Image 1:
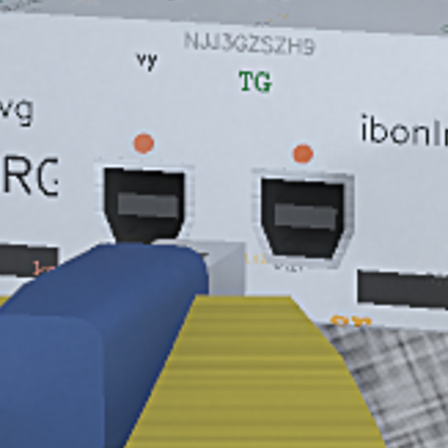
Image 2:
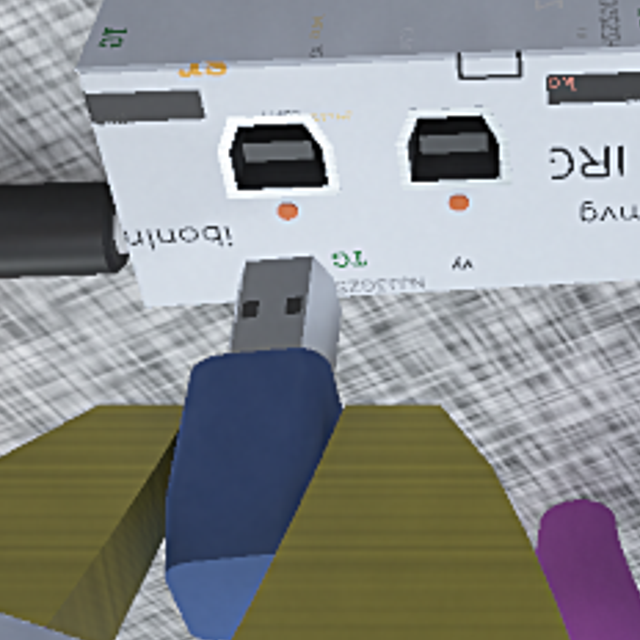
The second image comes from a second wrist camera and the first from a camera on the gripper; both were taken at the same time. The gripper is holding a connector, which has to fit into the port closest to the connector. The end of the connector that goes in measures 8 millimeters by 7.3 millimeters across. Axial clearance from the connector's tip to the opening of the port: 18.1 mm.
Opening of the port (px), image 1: [302, 219]
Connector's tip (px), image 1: [204, 279]
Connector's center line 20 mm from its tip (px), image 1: [104, 348]
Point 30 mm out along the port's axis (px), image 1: [189, 327]
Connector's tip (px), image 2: [288, 284]
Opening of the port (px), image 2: [277, 156]
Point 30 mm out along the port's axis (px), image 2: [227, 394]
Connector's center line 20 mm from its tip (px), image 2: [260, 481]
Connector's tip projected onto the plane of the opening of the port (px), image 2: [312, 152]
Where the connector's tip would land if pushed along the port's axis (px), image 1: [271, 220]
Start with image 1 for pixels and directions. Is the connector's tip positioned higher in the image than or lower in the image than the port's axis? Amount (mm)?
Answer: 0.2 mm lower
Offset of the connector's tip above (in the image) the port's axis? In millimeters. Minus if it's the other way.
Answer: -0.2
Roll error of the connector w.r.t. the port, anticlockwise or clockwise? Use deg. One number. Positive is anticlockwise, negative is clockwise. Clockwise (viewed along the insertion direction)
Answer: 2
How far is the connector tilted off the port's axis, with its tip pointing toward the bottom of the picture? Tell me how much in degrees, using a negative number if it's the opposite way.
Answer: 4
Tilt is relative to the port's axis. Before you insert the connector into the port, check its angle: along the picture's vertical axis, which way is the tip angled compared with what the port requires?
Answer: Down
